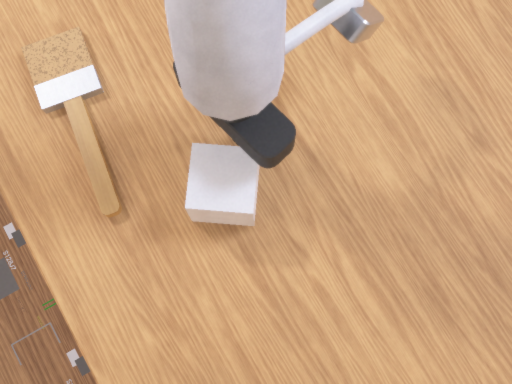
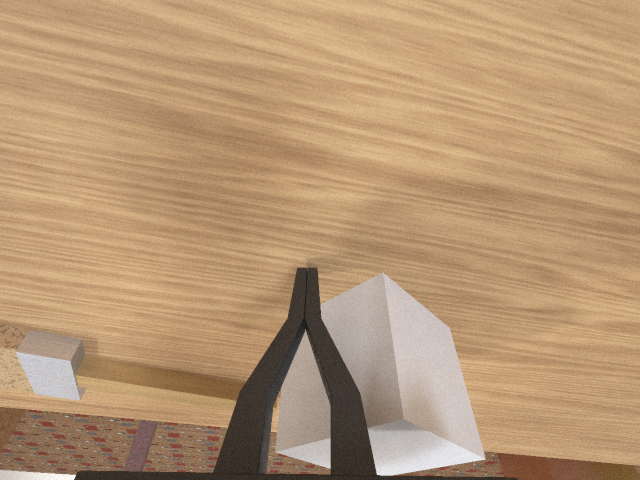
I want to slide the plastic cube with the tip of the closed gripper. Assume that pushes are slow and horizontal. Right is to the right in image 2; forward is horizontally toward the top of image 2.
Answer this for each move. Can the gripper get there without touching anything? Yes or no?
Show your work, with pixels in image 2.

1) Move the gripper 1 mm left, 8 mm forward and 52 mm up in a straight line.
Path of the gripper's tip: [307, 275] to [295, 392]
Height above the table: 4 mm to 56 mm
Nothing is in the way.
Answer: Yes
